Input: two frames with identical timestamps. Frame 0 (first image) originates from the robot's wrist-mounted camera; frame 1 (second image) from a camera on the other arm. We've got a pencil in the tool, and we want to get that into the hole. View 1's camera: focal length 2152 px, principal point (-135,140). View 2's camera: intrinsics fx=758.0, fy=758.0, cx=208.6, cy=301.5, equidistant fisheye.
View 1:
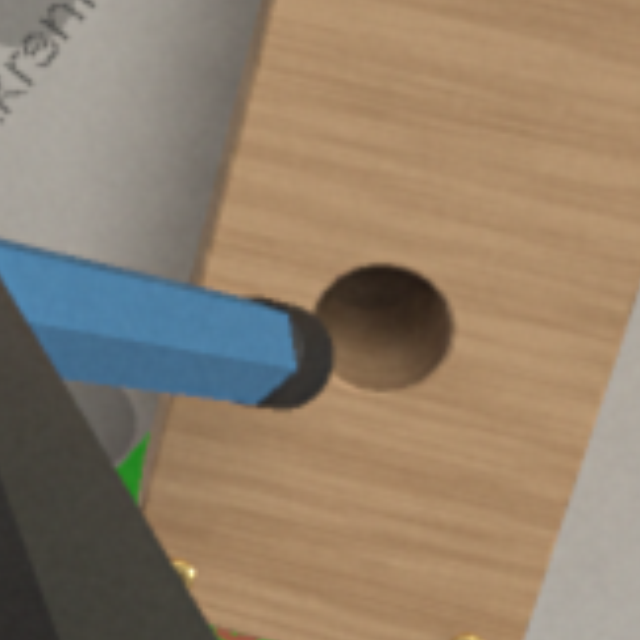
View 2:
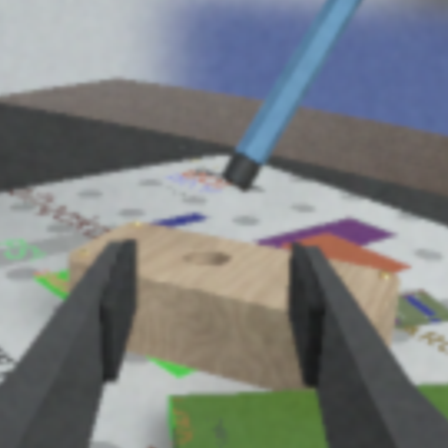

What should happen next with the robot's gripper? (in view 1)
Tilt the pencil's rear end 20° to the right and 27° away from the viewer, pivoting on its leading end. Shift the pencil 9 mm to the right and 6 mm away from the viewer. Then push it straight in.
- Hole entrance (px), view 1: (381,330)
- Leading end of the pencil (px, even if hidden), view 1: (286,357)
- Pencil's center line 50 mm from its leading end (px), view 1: (47,312)
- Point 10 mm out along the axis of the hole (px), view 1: (384,367)
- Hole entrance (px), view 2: (207,256)
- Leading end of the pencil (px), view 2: (233,185)
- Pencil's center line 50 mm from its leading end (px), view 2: (312,52)
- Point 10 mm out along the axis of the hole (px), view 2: (208,226)
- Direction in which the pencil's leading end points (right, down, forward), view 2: [-0.51, 0.86, 0.10]
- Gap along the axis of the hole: 21 mm
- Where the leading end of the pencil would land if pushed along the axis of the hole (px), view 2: (229,248)
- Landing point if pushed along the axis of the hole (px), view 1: (287,281)

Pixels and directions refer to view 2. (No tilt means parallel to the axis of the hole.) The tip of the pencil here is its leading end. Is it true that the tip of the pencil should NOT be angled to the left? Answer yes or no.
yes

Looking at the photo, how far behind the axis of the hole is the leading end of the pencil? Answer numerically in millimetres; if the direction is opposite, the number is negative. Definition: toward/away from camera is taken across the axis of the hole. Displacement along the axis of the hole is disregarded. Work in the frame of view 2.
9

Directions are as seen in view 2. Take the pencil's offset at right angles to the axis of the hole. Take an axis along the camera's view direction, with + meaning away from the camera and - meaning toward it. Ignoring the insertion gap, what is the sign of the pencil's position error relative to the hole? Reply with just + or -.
+

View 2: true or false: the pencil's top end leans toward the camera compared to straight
false

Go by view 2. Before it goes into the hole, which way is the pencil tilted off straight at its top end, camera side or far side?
Far side

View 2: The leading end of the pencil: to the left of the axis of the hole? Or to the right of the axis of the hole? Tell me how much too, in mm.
Right, 7 mm

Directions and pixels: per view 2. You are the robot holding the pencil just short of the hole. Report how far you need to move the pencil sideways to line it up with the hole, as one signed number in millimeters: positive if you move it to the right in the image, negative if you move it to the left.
-7 mm
